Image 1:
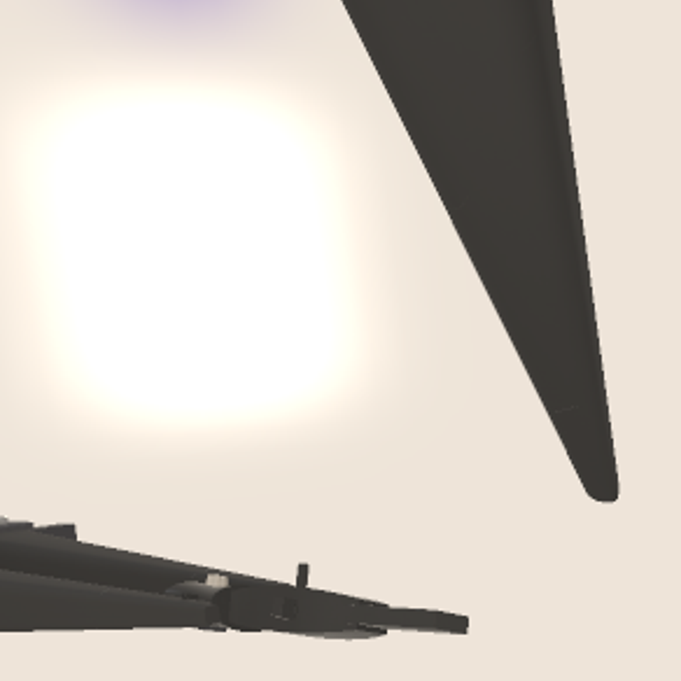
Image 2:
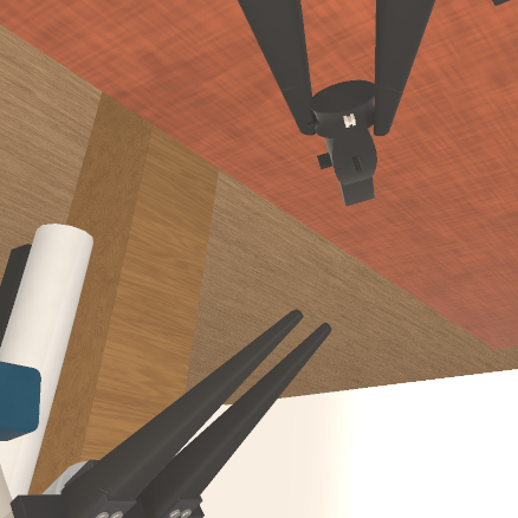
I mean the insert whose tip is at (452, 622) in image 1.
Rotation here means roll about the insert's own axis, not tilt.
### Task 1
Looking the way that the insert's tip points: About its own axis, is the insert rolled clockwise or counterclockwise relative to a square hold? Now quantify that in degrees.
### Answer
counterclockwise, 17°
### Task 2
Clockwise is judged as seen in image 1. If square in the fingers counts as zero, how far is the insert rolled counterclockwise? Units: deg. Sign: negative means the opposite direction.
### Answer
-17
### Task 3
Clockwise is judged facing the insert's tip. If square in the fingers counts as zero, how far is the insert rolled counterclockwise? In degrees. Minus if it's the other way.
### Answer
-17
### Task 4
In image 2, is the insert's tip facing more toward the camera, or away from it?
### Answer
away
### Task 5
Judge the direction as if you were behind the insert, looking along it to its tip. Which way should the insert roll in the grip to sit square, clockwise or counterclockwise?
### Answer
clockwise
